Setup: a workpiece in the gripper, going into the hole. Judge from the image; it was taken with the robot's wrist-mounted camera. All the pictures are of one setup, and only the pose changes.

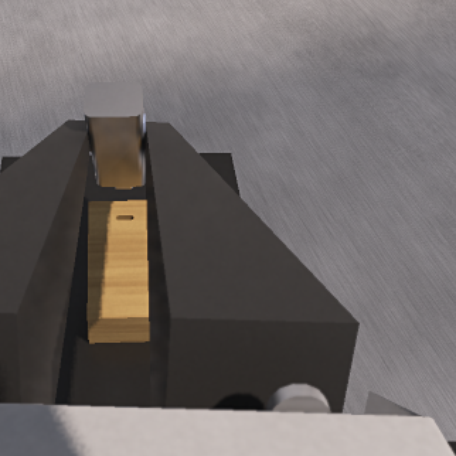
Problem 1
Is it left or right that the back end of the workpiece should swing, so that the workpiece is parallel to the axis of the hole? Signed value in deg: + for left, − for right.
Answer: -3.4

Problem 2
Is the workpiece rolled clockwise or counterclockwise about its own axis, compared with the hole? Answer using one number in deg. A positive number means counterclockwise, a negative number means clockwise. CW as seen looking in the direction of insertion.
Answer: -3.4

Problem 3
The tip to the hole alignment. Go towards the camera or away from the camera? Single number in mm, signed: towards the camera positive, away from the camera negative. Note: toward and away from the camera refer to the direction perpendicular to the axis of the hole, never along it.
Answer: +2.3

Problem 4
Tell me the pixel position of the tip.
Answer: [123, 187]

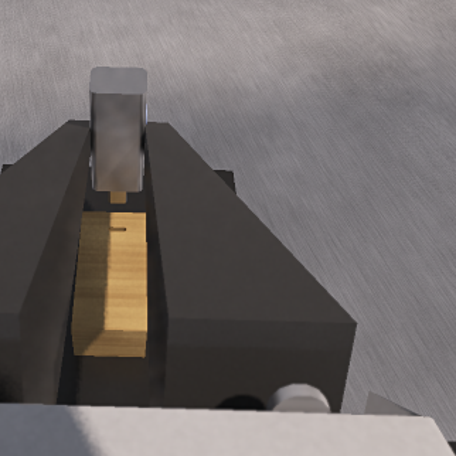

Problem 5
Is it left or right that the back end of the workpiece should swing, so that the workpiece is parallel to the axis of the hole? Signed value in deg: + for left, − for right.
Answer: 0.0

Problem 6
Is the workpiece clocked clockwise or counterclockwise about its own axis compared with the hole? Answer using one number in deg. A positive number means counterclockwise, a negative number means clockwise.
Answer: 0.0

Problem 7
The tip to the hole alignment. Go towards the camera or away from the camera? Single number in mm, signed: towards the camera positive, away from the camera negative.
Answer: 0.0

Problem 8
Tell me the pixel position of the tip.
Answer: [117, 201]

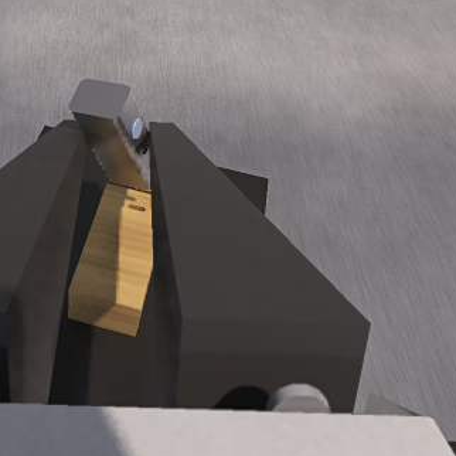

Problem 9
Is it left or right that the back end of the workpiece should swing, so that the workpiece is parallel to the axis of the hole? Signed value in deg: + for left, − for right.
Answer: -17.2

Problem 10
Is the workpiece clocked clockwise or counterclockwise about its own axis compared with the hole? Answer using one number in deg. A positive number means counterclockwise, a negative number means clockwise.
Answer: -8.4

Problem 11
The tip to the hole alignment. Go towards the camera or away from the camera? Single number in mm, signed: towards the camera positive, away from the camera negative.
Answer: -0.1

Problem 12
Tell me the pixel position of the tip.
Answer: [143, 188]

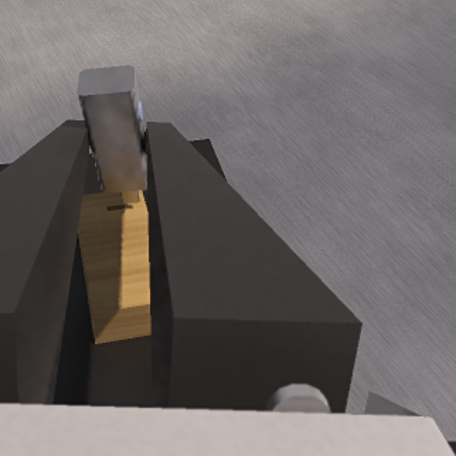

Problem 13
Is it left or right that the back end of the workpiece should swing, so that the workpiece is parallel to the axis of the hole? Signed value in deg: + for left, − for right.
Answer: -8.2

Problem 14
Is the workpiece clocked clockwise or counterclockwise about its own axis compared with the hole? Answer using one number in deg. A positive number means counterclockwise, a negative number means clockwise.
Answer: -11.7

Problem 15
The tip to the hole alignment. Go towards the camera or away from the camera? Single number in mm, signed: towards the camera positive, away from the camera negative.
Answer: -0.5

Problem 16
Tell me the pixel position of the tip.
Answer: [131, 201]

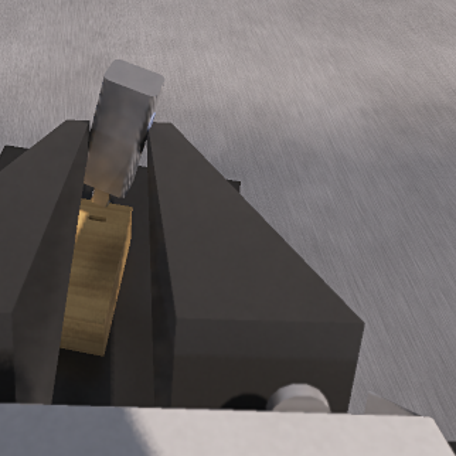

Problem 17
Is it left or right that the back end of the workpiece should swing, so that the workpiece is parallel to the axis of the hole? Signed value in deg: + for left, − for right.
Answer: +10.8

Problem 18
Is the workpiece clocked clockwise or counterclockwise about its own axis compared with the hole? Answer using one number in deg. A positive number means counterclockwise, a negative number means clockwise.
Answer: -7.8

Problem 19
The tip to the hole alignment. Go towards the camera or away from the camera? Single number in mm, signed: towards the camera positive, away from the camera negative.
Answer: +1.4

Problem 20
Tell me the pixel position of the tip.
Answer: [99, 203]

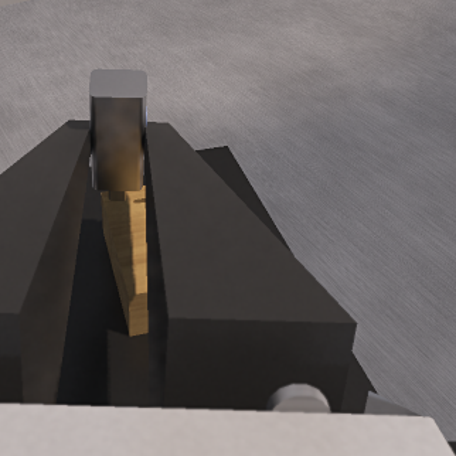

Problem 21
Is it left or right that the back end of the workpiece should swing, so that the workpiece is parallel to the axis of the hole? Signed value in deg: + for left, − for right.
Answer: +1.9

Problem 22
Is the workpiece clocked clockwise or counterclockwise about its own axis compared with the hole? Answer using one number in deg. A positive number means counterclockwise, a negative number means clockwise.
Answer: -13.5

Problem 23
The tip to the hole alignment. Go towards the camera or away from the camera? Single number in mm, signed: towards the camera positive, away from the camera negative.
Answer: +0.1

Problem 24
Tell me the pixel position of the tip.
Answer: [117, 199]
